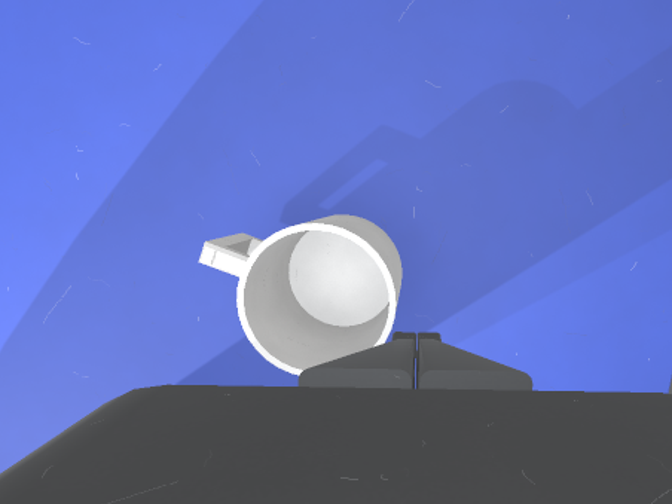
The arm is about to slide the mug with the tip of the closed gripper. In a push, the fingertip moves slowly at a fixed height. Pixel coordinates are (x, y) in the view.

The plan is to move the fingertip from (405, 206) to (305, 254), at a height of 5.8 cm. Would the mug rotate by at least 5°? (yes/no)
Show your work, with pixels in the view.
In the view, it goes mostly left.
The center of mass is at (325, 280). Projected to the push's height, it's at (317, 287).
The push's line passes above the center of mass.
Pushing left, above the center of mass, turns it counterclockwise.
Answer: yes
